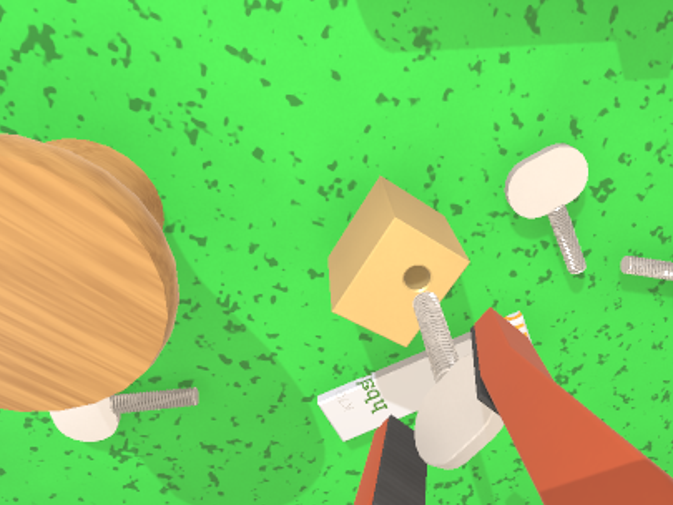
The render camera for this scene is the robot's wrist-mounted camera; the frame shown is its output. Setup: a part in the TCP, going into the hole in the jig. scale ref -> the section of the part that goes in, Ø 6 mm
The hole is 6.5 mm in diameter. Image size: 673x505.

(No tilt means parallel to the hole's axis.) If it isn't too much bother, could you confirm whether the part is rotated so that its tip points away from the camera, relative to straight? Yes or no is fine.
No
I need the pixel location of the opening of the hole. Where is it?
(417, 278)
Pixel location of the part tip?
(425, 301)
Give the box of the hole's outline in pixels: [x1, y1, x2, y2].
[404, 266, 430, 290]
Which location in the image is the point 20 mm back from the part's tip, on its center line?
(445, 365)
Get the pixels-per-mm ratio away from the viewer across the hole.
3.7
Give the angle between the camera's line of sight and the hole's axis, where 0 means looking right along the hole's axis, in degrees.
28
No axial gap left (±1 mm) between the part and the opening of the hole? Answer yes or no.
No
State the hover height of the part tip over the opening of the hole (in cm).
1.15
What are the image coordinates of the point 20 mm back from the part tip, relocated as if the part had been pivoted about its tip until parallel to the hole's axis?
(442, 350)
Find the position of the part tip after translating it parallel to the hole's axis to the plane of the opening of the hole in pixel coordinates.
(417, 278)
